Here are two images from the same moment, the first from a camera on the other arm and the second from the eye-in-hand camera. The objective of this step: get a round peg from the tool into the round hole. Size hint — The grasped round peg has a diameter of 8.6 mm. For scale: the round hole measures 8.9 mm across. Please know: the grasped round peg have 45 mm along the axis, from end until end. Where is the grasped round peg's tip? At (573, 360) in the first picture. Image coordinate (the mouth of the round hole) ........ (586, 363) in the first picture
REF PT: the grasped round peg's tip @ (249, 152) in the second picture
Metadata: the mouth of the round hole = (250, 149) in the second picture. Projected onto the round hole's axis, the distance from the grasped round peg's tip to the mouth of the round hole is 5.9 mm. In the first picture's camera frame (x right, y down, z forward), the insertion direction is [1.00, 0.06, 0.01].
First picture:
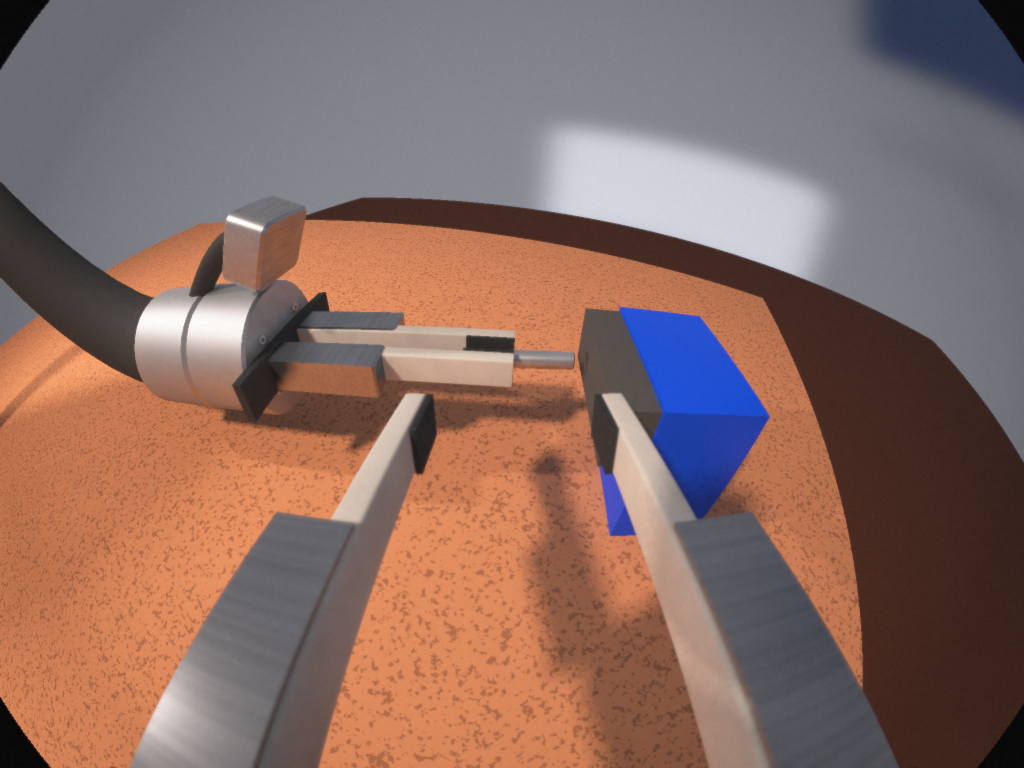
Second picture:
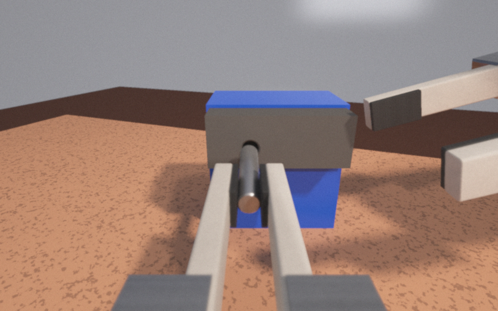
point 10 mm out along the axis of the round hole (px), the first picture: (565, 361)
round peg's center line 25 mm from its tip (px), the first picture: (520, 359)
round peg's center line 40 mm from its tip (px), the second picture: (248, 196)
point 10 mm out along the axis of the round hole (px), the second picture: (250, 156)
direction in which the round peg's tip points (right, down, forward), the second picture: [0.00, -0.41, 0.91]
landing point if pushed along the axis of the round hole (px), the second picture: (249, 148)
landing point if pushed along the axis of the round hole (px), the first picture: (585, 361)

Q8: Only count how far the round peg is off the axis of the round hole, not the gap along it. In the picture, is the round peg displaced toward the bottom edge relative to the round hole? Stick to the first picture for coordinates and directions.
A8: No

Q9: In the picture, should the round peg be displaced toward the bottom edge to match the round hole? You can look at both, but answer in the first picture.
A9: Yes

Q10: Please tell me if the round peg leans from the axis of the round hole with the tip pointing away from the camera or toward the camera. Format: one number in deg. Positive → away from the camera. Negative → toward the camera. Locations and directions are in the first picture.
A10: -1

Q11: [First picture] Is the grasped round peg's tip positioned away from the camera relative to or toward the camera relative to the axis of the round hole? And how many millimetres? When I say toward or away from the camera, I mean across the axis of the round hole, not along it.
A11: 0 mm

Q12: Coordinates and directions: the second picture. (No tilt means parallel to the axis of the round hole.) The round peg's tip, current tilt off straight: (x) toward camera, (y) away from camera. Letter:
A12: x
